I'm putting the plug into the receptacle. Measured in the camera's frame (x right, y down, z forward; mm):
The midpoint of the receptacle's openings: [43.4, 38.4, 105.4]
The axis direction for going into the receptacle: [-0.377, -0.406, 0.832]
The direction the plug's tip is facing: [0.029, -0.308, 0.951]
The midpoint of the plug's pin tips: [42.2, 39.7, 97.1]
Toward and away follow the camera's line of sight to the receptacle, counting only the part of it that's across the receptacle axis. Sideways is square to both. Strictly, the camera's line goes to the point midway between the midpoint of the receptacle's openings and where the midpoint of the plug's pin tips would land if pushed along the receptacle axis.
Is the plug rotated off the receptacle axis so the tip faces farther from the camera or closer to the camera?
farther
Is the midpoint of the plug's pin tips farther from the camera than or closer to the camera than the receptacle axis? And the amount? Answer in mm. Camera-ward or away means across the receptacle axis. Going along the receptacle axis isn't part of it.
closer, 5 mm
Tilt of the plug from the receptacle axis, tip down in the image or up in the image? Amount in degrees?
up, 12.4 deg
